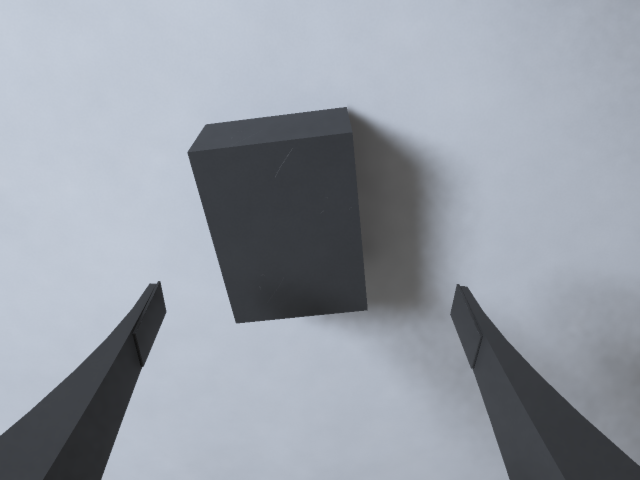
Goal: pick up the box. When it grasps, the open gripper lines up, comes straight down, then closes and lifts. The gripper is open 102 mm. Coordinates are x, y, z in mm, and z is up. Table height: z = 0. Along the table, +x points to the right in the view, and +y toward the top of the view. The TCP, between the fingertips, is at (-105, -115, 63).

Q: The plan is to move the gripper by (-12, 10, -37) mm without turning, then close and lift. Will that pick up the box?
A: Yes.
